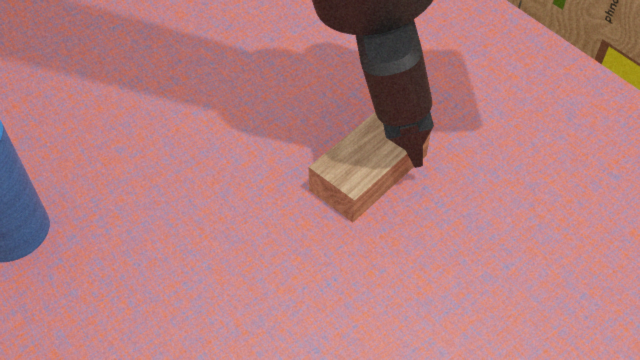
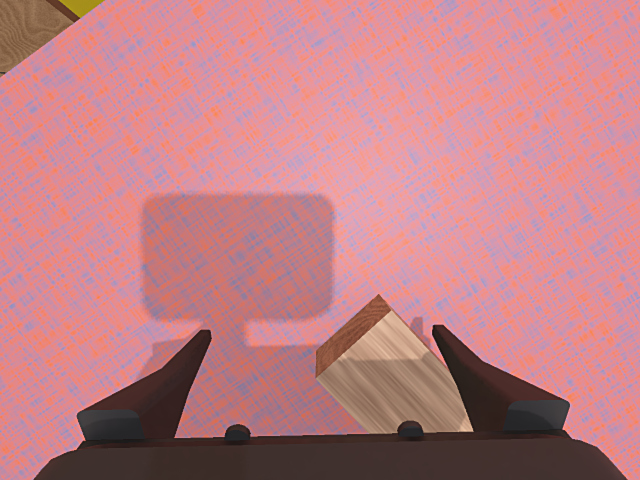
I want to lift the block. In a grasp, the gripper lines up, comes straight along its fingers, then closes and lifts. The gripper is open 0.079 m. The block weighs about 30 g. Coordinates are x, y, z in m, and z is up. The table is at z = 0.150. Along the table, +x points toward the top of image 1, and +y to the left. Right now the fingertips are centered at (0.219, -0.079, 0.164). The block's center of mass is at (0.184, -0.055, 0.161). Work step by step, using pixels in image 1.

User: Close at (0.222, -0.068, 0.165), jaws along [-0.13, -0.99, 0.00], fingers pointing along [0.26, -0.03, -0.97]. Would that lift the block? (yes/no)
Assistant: Open fingertips: (324, 102) and (453, 115)
Their height above the table: 0.015 m
Way in: clear.
The fingers overlap it by 0.008 m from their tips.
They meet a corner or a slope.
That's too steep for friction to hold.
Answer: no
